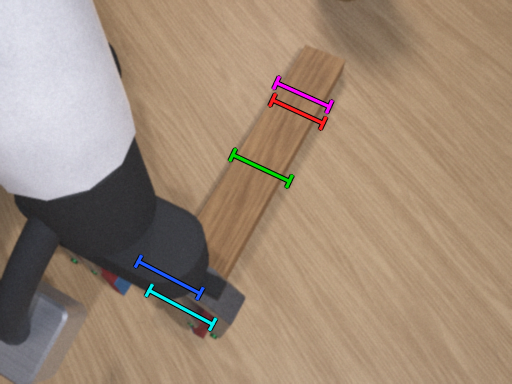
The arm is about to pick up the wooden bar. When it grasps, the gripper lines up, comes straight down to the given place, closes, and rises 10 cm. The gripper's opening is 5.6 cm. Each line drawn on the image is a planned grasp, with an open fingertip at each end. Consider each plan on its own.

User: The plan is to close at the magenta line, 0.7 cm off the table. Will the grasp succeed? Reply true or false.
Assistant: true

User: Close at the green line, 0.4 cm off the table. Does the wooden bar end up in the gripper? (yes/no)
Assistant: yes
